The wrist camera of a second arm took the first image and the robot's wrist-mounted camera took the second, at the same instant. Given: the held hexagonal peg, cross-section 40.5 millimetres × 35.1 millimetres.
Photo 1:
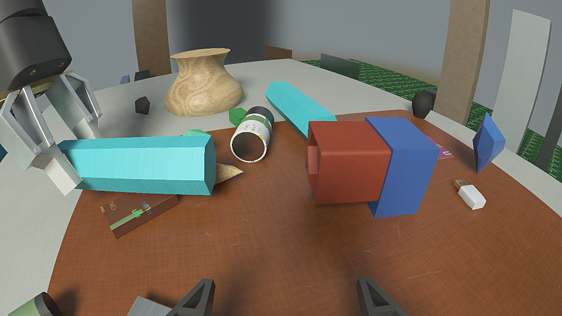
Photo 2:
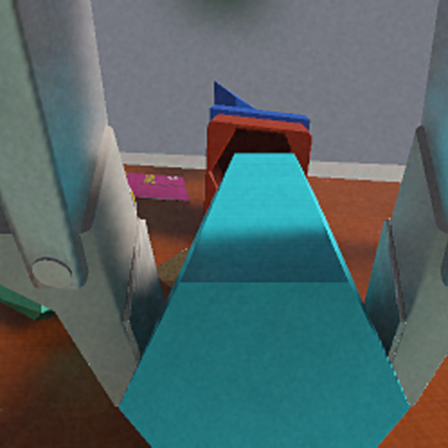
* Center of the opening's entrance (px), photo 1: x=311, y=161
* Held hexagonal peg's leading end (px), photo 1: x=210, y=165
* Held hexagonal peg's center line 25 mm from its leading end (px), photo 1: x=176, y=165
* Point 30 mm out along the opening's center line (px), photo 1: x=267, y=161
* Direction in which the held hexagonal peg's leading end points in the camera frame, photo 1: [1.00, 0.00, 0.05]
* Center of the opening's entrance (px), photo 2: x=256, y=176
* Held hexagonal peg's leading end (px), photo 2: x=264, y=208
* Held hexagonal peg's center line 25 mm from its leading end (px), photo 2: x=264, y=224
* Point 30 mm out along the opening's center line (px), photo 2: x=256, y=188
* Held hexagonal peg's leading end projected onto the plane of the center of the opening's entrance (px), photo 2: x=262, y=177
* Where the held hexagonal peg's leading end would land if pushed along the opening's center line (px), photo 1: x=312, y=163
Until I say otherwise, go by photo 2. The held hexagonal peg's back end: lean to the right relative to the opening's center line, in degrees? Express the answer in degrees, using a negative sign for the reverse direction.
-0.8
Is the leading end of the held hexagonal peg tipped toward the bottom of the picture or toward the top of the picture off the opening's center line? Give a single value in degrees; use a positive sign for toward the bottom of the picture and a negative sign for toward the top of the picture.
0.7
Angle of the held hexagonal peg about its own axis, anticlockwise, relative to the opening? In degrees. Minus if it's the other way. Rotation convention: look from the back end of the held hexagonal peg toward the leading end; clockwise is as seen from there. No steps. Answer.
5.8
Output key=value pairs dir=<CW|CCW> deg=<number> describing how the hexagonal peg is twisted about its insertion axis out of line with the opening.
dir=CCW deg=5.8
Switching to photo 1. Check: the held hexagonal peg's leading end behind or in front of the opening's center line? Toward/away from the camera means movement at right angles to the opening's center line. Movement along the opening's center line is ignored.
In front
